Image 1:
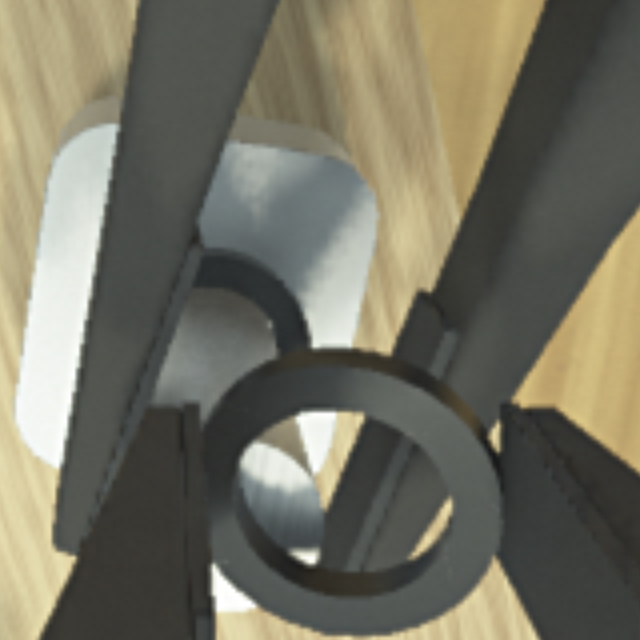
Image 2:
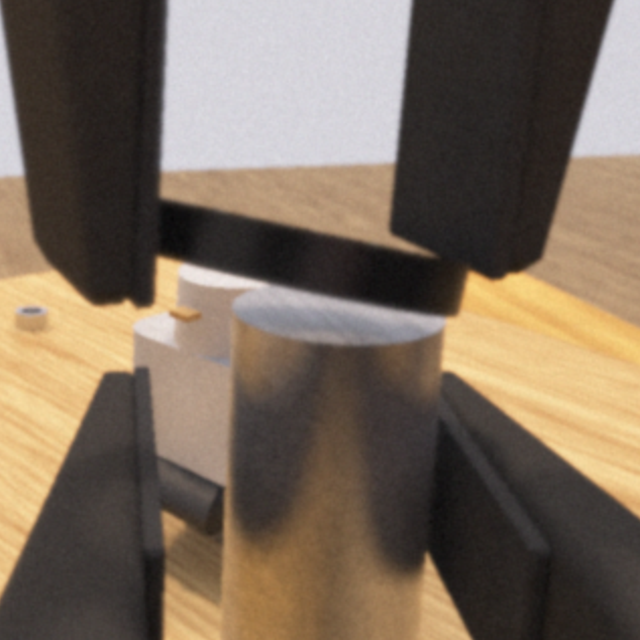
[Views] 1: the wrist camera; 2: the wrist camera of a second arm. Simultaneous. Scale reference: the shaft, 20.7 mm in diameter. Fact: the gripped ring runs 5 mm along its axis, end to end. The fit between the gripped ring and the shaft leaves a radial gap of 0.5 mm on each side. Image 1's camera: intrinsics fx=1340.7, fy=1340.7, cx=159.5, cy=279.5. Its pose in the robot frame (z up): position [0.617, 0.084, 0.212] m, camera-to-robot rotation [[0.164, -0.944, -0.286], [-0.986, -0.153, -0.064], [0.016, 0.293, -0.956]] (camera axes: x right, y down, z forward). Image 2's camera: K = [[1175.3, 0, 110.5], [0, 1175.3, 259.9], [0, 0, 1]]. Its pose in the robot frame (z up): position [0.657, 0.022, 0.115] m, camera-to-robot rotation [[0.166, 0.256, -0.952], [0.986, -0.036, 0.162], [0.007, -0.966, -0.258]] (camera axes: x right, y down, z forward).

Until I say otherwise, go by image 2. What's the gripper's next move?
Swing the gripped ring's rear end 9.7 degrees left and 13.0 degrees closer to the camera, pivoting on its leading end. Move the gripped ring 5.8 mm right and 12.8 mm farther from the camera. Then push it straight on.
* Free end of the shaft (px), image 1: [230, 526]
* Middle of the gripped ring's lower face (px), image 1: [345, 483]
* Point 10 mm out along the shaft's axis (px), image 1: [236, 572]
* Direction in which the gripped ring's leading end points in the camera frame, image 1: [0.24, -0.39, 0.89]
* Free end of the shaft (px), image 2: [337, 310]
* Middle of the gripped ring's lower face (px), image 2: [275, 275]
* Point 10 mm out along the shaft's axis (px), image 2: [343, 211]
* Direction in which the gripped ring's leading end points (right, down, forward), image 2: [-0.21, 0.98, 0.07]
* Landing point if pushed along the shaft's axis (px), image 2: [272, 348]
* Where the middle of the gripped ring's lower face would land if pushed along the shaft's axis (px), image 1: [336, 455]
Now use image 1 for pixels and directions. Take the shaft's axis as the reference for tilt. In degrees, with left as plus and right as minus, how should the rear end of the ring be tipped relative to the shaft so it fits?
-15.9°
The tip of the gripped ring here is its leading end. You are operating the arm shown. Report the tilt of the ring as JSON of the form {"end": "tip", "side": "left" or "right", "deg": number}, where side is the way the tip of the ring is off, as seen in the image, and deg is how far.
{"end": "tip", "side": "right", "deg": 15.9}
